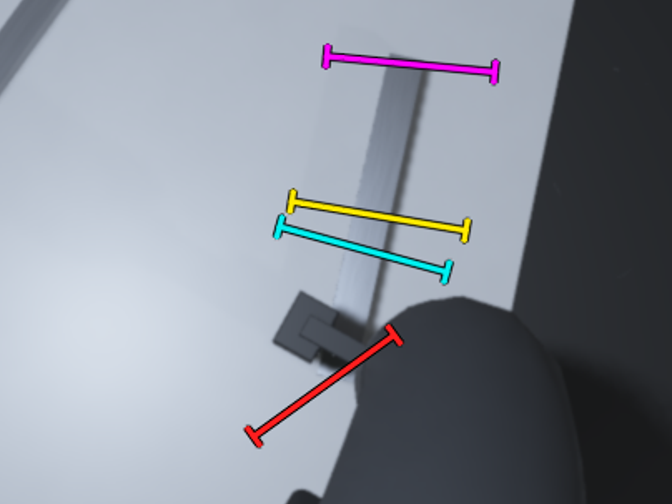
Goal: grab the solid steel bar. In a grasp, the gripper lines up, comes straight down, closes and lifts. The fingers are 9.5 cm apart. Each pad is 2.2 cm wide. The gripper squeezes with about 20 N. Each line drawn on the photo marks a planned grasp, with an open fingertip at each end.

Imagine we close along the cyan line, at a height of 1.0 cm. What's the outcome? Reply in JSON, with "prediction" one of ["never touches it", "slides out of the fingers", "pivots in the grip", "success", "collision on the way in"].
{"prediction": "success"}
